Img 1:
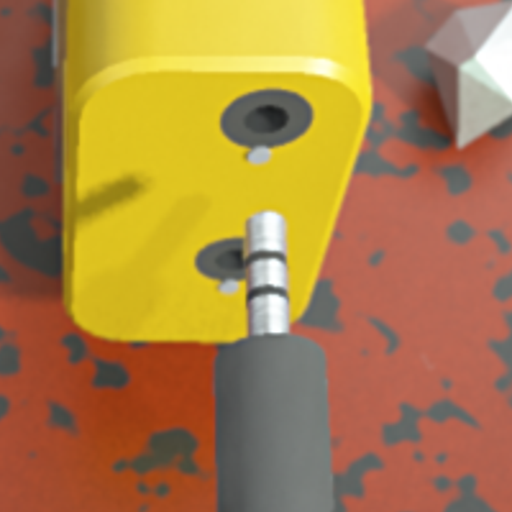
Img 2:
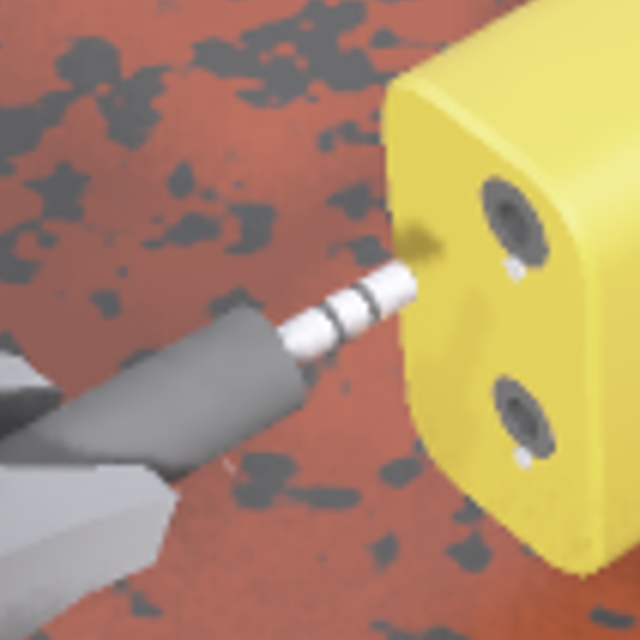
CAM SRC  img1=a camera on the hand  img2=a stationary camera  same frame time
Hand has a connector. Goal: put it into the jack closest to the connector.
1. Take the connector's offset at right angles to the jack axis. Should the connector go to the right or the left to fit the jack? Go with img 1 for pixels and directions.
It should go to the right.

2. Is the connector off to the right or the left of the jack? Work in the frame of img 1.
It's off to the left.
